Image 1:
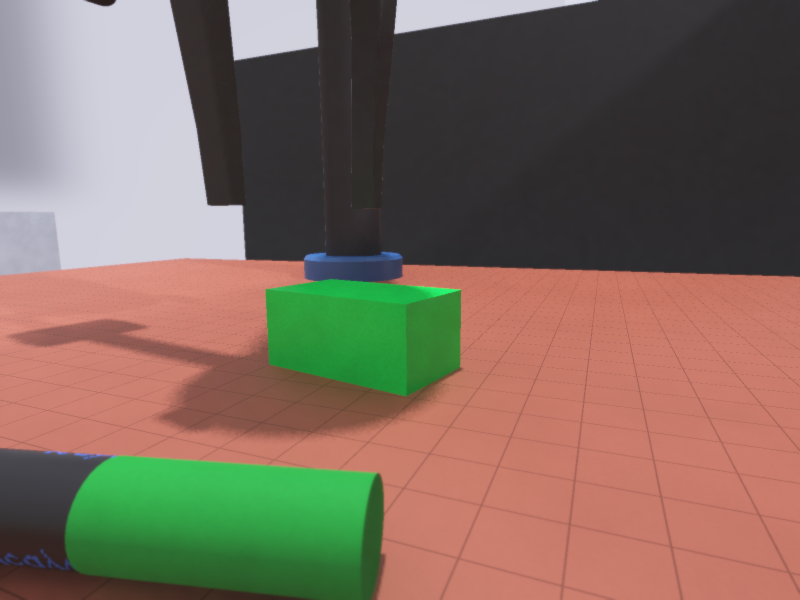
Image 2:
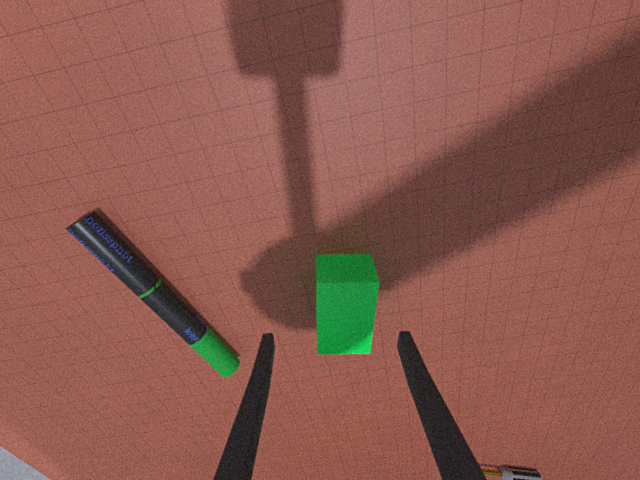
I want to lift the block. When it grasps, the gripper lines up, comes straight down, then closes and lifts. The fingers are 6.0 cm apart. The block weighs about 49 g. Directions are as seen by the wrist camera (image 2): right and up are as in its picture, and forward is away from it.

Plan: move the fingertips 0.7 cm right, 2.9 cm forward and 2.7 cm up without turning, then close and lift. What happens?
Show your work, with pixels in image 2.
Open fingertips: (293, 278) and (396, 276)
Their height above the table: 1.7 cm
Way in: clear.
The fingers overlap it by 1.1 cm from their tips.
Width at the pads: 3.3 cm
Once gripped, the pads press on it head-on.
Weight: about 49 g
Center of mass: (343, 305), 2.6 cm horizontally from the middle of where it's gripped
The pads can hold that.
Answer: It's held firmly, and lifts cleanly.

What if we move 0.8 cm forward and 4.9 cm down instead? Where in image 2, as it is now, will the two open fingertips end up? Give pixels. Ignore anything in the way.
(276, 432) and (393, 430)

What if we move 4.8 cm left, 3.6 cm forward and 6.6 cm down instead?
(202, 431) and (302, 429)

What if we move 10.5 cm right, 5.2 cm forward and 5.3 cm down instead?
(447, 396) and (538, 394)
